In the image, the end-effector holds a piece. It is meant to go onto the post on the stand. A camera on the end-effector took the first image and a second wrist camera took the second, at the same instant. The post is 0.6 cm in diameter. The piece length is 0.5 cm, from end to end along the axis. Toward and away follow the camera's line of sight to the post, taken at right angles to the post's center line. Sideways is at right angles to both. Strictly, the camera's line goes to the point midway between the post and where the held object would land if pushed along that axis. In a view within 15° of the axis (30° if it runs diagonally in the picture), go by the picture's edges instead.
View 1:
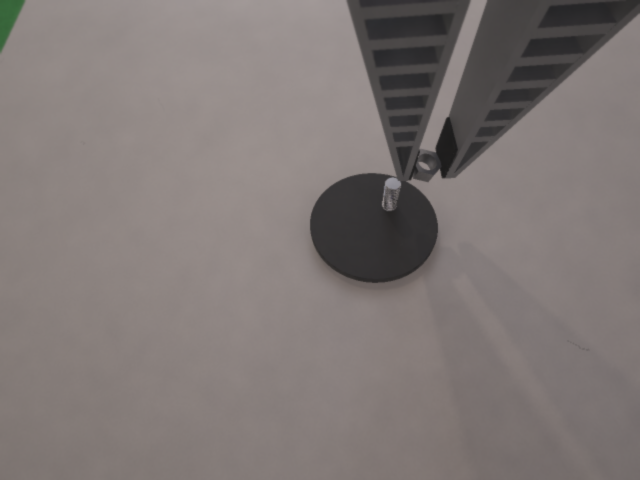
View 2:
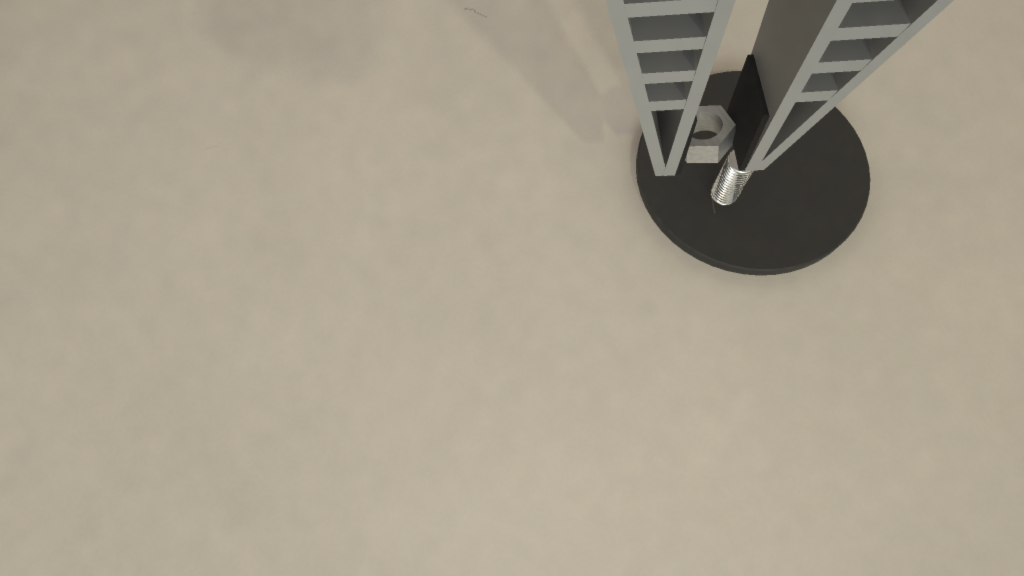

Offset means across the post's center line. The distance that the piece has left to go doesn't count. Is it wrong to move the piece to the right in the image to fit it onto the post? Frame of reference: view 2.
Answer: No

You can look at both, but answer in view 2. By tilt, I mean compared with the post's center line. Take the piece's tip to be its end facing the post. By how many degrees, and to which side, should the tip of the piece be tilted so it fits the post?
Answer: 15° to the left

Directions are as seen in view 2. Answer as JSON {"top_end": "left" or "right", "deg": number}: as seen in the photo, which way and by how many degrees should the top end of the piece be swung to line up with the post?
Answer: {"top_end": "right", "deg": 15}

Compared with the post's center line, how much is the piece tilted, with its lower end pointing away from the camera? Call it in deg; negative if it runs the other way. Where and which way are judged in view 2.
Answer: -3

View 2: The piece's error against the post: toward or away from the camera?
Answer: Toward

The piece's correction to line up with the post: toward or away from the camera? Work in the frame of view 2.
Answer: Away
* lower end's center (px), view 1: [421, 169]
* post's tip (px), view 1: [393, 183]
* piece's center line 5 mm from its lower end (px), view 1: [427, 161]
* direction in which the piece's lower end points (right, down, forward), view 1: [-0.15, 0.36, 0.92]
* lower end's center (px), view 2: [703, 143]
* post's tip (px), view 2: [742, 159]
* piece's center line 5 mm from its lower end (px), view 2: [703, 125]
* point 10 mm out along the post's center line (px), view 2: [758, 131]
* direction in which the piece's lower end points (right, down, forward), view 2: [0.25, 0.48, 0.84]
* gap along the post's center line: 6.7 mm
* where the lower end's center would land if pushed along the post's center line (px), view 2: [696, 162]
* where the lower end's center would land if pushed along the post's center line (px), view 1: [417, 181]

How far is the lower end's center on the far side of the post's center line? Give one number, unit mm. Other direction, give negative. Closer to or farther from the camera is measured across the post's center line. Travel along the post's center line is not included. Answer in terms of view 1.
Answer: 2.8

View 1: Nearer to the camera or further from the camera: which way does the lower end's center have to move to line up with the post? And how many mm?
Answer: nearer, 2.8 mm
